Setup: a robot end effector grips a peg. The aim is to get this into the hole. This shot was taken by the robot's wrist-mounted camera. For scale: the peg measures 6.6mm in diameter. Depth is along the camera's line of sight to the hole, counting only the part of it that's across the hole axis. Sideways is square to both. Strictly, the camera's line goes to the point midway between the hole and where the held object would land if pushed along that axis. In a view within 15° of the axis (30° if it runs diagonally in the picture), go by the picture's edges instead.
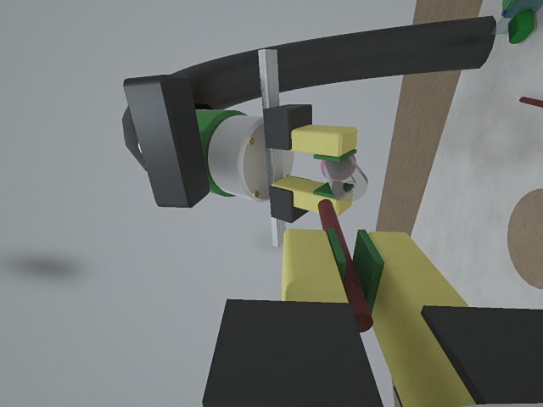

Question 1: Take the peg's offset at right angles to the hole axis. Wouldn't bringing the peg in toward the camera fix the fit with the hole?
No

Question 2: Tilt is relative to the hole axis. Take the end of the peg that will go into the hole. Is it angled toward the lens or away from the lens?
Away from the lens

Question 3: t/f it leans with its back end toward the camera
true

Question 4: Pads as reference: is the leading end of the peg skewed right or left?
right

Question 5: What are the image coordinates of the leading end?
(325, 205)

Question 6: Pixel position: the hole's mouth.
(349, 186)

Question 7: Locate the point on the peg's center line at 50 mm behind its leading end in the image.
(348, 286)

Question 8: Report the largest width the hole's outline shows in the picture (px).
15 px

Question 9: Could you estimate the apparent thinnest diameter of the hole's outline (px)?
12 px

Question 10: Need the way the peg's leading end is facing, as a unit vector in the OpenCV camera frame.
[0.05, -0.45, 0.89]

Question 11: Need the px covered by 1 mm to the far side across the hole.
1.7

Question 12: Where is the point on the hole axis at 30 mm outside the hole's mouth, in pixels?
(366, 218)

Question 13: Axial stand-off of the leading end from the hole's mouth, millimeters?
20.4 mm

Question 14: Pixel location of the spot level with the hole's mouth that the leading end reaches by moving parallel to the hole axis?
(319, 185)
